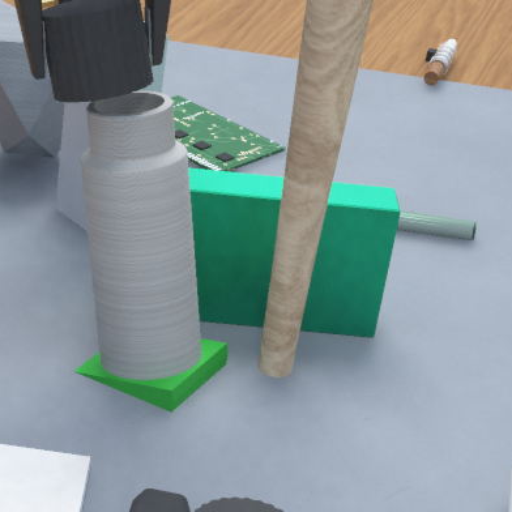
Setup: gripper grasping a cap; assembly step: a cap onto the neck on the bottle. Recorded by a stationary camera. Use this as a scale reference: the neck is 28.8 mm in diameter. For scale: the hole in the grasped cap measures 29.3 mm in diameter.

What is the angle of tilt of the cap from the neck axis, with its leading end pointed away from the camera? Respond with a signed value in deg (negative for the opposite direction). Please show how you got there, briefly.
Leading end at (103, 89)
20 mm back along its center line: (92, 28)
If it were straight, that would be at (98, 28)
The difference has a component of 1.5 px further from the camera
At about 0.81 px/mm, that's 1.5 / 0.81 = 1.9 mm
Its tail end leans asin(1.9 / 20) = 5° that way, so its leading end points nearer to the camera
So: -5

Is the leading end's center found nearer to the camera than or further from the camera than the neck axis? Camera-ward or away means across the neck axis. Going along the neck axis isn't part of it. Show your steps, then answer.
Leading end at (103, 89), neck at (129, 103)
Gap along the axis ≈ 7.4 mm
Pushed straight on, it lands at (105, 110)
Its miss has a component of 5.4 px nearer to the camera
Scale that way ≈ 0.91 px/mm
Offset = 5.4 / 0.91 = 5.9 mm
So: Nearer

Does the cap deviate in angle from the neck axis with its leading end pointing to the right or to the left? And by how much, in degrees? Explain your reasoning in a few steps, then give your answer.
Leading end at (103, 89)
20 mm back along its center line: (92, 28)
If it were straight, that would be at (98, 28)
The difference has a component of 5.3 px to the left
At about 3.1 px/mm, that's 5.3 / 3.1 = 1.7 mm
Its tail end leans asin(1.7 / 20) = 5° that way, so its leading end points to the right
So: Right, 5°

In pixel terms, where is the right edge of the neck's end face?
(170, 99)

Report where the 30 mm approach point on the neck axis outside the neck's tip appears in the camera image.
(121, 14)

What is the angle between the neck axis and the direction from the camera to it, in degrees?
73°

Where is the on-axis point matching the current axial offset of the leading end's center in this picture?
(127, 81)
